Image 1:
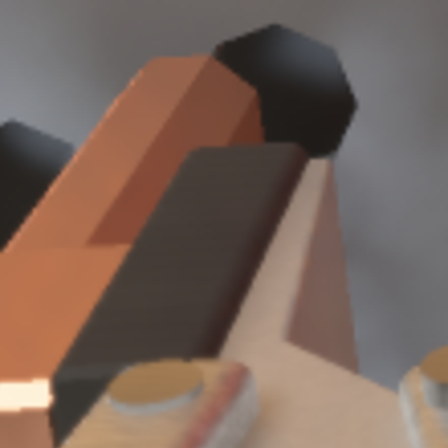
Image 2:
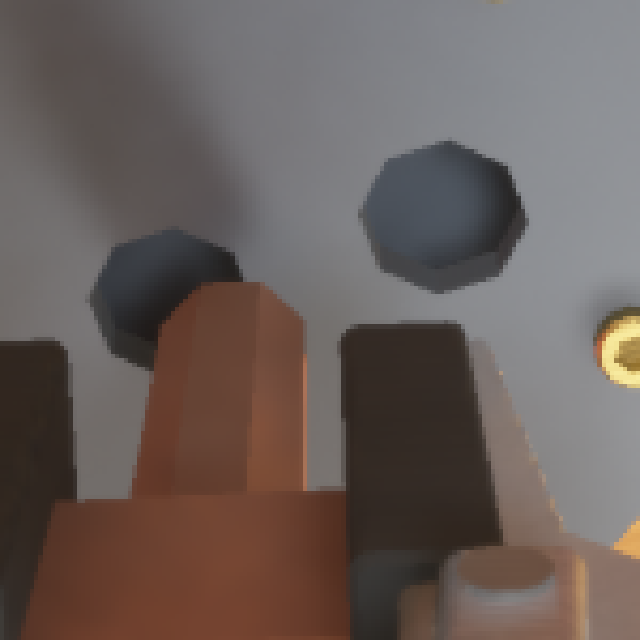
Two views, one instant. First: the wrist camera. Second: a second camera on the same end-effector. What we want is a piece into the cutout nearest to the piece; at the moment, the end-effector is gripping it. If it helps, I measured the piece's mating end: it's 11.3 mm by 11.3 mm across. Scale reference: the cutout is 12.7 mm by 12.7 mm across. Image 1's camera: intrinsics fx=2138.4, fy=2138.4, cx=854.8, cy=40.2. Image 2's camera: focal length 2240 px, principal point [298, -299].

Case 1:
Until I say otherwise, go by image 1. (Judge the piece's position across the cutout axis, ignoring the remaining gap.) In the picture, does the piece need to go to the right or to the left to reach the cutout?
It needs to go to the right.
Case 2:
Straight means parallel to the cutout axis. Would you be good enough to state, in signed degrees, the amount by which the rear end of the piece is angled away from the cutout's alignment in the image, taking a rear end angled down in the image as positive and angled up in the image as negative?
+9°
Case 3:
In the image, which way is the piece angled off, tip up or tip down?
Tip up
